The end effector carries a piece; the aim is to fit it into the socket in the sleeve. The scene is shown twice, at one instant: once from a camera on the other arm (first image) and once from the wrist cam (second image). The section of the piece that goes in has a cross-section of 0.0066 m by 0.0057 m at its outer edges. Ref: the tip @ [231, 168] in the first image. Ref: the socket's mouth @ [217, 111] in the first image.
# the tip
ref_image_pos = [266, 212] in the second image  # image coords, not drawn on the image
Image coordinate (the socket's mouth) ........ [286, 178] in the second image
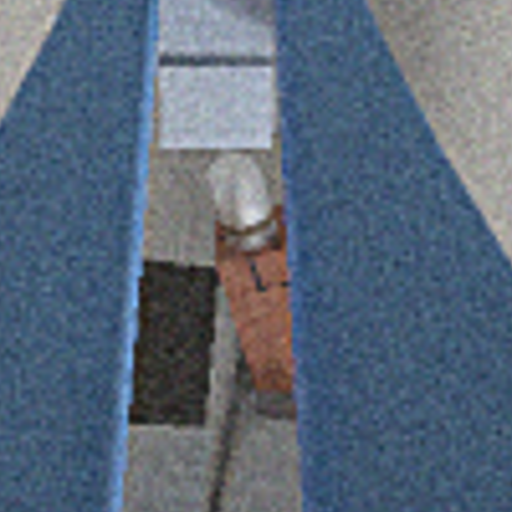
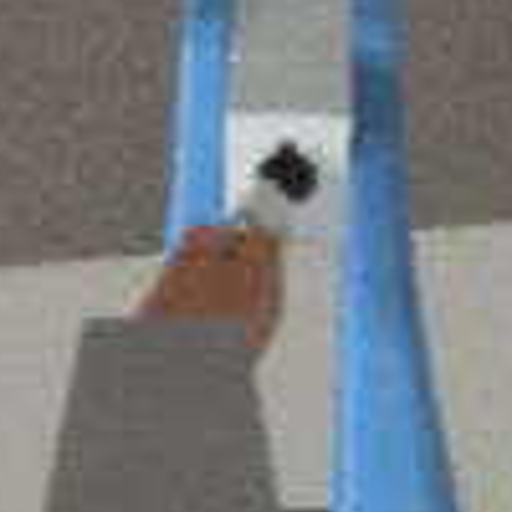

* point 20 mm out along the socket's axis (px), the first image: [217, 261]
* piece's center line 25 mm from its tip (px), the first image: [287, 345]
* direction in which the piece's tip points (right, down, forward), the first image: [-0.26, -0.88, -0.40]
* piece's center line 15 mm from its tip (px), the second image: [215, 309]
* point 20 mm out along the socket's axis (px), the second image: [280, 301]
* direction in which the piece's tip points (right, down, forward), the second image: [0.32, -0.63, 0.71]
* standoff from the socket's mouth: 9 mm
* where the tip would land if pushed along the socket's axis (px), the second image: [269, 162]
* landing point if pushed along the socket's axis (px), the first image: [231, 102]
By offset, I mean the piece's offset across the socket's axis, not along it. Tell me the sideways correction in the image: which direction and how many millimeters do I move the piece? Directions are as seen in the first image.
Left, 2 mm
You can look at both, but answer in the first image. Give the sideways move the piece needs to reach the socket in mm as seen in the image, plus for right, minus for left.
-2 mm
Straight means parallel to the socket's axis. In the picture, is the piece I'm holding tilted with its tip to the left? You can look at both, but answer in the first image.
Yes
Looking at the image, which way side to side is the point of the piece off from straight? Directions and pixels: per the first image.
Left
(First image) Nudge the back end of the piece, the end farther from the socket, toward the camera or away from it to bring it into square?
Away from it
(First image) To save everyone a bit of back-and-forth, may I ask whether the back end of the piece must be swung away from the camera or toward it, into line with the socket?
Away
